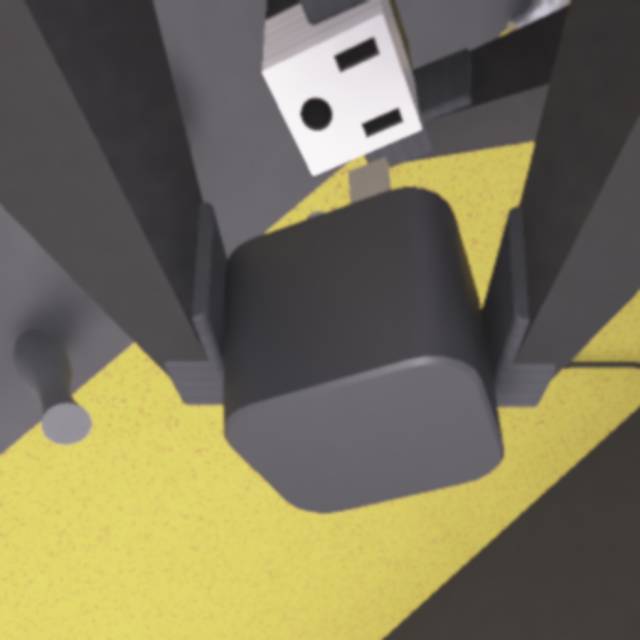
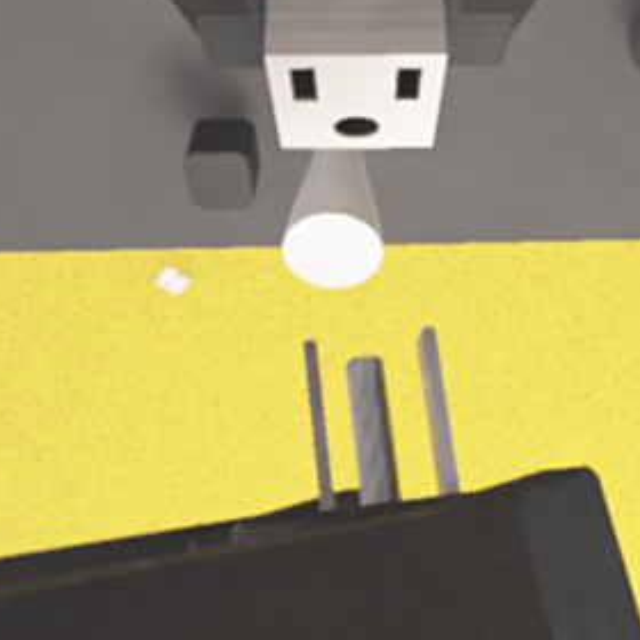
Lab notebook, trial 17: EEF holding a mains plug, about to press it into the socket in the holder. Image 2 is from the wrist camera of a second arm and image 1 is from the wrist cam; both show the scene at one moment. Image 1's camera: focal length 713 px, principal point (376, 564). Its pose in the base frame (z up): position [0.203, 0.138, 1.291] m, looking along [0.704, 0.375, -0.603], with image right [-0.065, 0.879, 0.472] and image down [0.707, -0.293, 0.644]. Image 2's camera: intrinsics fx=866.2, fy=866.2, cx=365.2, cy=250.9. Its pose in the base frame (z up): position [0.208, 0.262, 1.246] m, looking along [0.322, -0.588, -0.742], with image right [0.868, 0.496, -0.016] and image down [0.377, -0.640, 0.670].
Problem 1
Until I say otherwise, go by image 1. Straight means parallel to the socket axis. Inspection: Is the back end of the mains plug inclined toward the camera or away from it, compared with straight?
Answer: The back end is inclined 6° away from the camera.
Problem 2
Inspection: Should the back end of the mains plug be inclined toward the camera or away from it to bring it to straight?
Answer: The back end should be inclined 6° toward the camera.
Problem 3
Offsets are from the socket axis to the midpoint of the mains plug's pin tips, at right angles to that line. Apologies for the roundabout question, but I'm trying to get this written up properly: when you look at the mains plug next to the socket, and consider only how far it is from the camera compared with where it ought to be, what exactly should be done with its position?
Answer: Move it closer to the camera
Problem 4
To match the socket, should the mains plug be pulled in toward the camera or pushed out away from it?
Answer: Pulled in
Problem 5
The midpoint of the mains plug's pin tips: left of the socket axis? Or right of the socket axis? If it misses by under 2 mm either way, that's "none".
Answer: none
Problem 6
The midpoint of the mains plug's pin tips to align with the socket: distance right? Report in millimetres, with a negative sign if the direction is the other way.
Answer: -0.3
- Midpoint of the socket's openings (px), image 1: (344, 101)
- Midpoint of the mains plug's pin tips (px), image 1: (351, 209)
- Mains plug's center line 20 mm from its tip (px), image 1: (359, 301)
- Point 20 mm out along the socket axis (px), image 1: (347, 164)
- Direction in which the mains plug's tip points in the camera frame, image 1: [-0.07, -0.92, 0.40]
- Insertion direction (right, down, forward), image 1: [-0.05, -0.87, 0.50]
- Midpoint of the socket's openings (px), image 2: (356, 105)
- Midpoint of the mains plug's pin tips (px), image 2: (365, 348)
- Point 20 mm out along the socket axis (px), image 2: (358, 253)
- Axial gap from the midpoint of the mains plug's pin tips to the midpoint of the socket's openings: 31.6 mm
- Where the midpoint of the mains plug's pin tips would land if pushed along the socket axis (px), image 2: (362, 105)
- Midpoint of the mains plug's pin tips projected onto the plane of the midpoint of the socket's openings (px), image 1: (346, 105)
